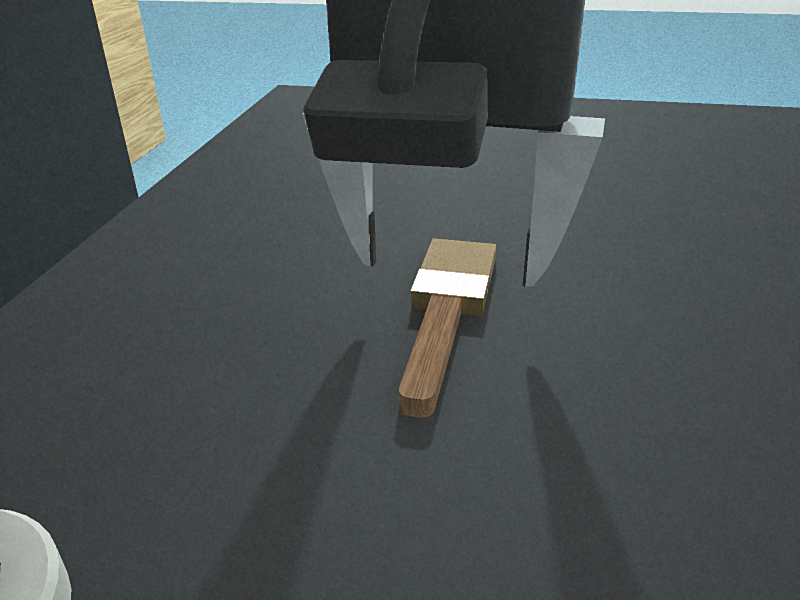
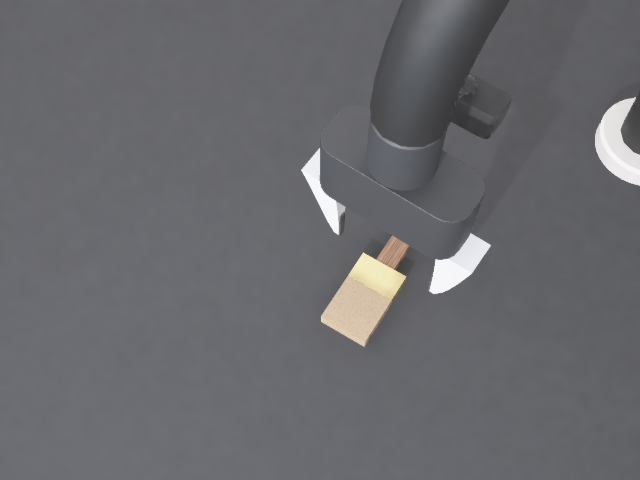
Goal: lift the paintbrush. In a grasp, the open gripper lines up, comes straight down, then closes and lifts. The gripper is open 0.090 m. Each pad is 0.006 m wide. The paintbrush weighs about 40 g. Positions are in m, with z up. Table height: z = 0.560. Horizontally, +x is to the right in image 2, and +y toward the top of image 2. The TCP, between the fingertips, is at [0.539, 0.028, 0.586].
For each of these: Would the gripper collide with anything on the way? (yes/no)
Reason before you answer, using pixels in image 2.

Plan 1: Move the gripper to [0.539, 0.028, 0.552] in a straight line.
Path of the gripper's tip: [385, 260] to [382, 276]
Height above the table: 0.026 m to -0.008 m
After 0.026 m, a finger hits the table at [428, 298].
Answer: yes
